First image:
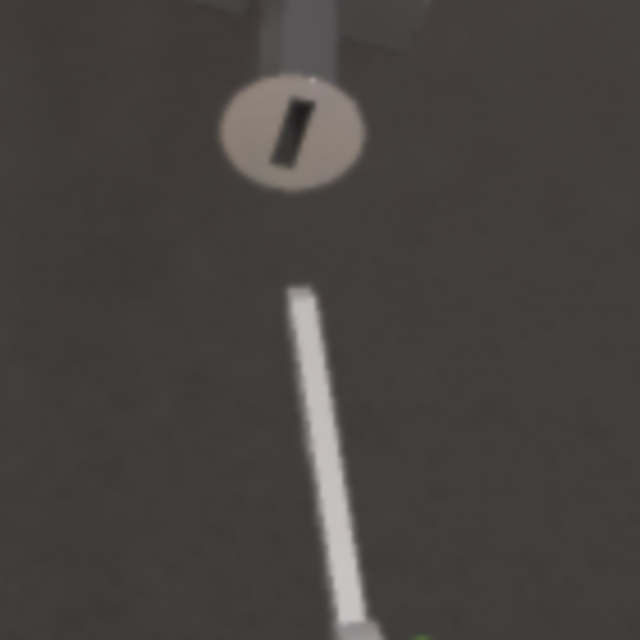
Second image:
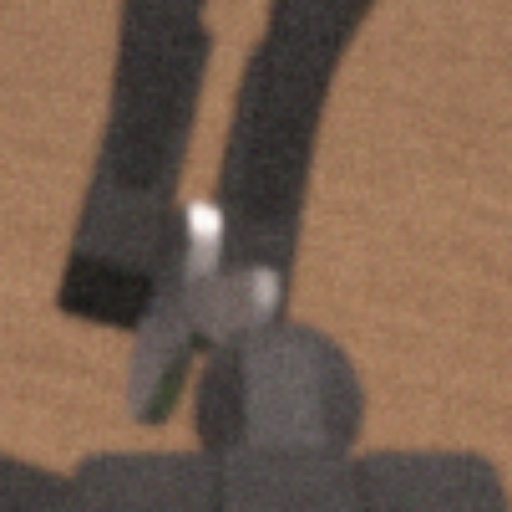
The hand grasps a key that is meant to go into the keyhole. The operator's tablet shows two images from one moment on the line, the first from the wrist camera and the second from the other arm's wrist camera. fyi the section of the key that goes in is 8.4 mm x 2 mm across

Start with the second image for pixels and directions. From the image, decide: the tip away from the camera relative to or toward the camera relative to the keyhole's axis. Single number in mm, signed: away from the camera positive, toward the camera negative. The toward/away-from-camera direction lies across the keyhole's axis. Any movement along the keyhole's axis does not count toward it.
-0.9
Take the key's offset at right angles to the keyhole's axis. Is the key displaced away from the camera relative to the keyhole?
No
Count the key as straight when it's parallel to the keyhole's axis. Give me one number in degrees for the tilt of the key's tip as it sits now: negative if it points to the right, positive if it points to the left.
-14°
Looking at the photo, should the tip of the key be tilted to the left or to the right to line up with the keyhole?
To the left.
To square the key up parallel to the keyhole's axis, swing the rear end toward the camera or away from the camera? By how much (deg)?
Toward, 14 degrees
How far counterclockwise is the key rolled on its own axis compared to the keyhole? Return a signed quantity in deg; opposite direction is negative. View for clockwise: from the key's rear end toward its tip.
15
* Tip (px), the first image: [298, 295]
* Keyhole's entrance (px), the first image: [292, 133]
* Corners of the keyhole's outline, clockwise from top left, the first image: [291, 95], [316, 101], [293, 169], [268, 164]
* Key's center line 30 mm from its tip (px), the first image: [345, 609]
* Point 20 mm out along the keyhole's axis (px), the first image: [286, 262]
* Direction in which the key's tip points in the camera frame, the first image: [-0.16, -0.78, 0.61]
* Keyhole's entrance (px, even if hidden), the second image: [278, 406]
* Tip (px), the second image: [262, 316]
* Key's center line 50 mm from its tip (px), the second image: [162, 313]
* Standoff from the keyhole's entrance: 25.2 mm
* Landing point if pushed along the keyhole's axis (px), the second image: [266, 396]
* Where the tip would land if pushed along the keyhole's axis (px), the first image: [304, 128]
